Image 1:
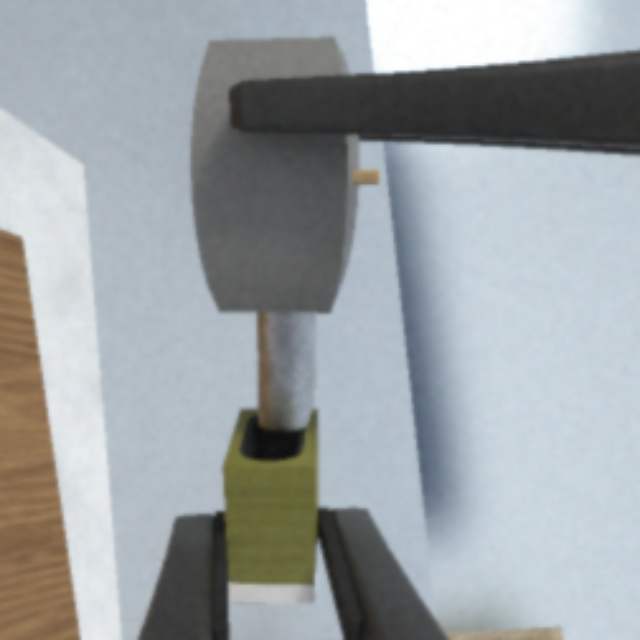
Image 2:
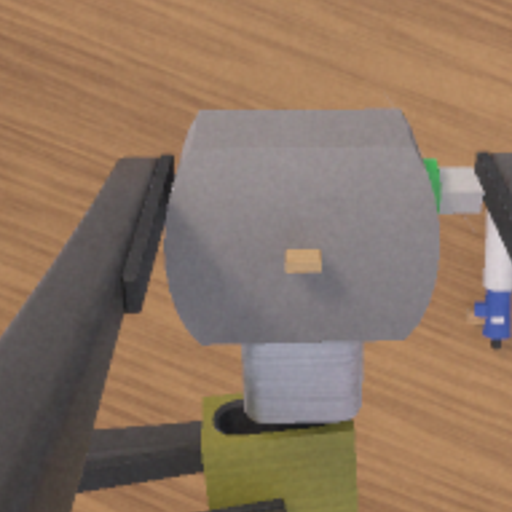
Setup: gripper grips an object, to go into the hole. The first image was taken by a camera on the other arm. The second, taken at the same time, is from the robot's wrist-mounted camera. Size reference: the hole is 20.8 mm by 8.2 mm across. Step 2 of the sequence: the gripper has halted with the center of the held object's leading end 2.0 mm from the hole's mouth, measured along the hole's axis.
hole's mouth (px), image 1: [274, 434]
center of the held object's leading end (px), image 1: [288, 412]
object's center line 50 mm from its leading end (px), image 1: [286, 73]
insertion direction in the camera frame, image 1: [0.02, 0.90, 0.43]
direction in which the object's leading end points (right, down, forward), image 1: [0.01, 0.92, 0.38]
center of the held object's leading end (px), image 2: [303, 408]
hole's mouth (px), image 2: [276, 413]
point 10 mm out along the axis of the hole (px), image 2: [272, 366]
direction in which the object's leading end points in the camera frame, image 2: [-0.02, 0.92, 0.40]
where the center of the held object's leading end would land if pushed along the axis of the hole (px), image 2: [303, 417]
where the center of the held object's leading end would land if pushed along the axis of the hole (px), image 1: [288, 424]

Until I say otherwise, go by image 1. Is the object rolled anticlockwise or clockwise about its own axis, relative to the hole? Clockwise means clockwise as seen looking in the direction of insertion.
clockwise

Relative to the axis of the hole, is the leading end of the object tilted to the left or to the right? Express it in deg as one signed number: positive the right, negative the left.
-1

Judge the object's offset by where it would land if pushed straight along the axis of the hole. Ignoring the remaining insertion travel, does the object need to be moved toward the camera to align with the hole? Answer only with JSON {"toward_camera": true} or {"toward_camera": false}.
{"toward_camera": true}

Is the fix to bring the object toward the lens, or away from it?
Toward the lens, 4.5 mm.

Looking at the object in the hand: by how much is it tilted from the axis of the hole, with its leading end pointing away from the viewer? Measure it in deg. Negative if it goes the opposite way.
-3

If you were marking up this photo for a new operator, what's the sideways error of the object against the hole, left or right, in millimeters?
Right, 2.3 mm

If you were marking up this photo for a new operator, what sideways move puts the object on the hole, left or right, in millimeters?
Left, 2.3 mm

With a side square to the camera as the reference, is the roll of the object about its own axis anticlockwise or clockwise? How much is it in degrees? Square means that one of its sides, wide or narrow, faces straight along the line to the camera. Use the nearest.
clockwise, 7°
